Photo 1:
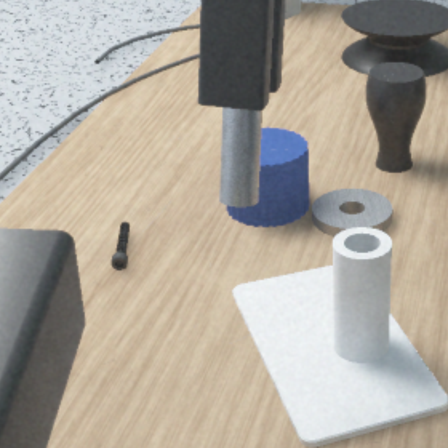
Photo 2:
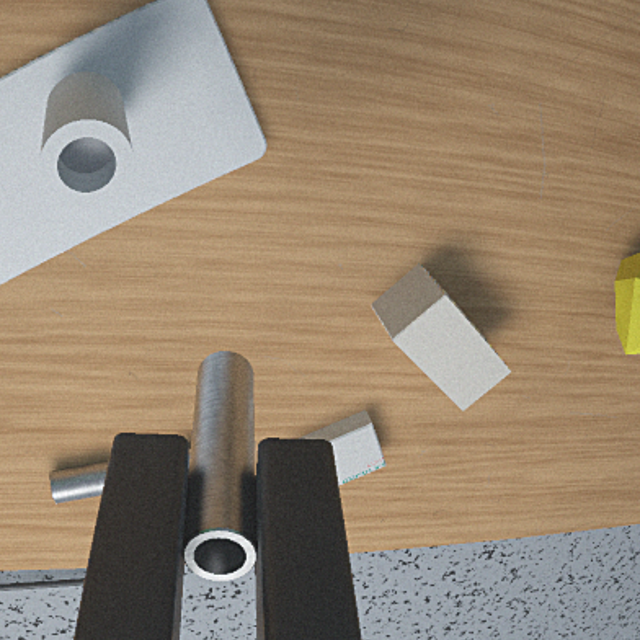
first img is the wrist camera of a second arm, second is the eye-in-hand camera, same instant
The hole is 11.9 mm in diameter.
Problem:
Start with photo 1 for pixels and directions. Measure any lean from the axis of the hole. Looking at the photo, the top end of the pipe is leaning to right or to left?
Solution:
right
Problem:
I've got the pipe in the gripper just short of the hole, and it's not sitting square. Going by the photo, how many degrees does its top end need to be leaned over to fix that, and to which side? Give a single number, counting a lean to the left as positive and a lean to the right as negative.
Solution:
5°
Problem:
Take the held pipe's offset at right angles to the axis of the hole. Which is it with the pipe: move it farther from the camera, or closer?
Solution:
Move it farther from the camera, 20 mm.
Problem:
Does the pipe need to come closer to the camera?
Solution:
No.
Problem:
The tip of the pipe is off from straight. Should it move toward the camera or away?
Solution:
away
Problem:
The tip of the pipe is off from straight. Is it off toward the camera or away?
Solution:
toward
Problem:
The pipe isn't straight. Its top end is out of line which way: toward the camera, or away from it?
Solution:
away
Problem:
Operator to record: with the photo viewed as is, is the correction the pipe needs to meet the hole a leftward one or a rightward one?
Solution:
Rightward
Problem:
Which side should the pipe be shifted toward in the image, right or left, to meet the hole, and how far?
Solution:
Right, 37 mm
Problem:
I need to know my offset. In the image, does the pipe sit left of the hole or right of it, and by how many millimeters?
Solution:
Left of it, 37 mm
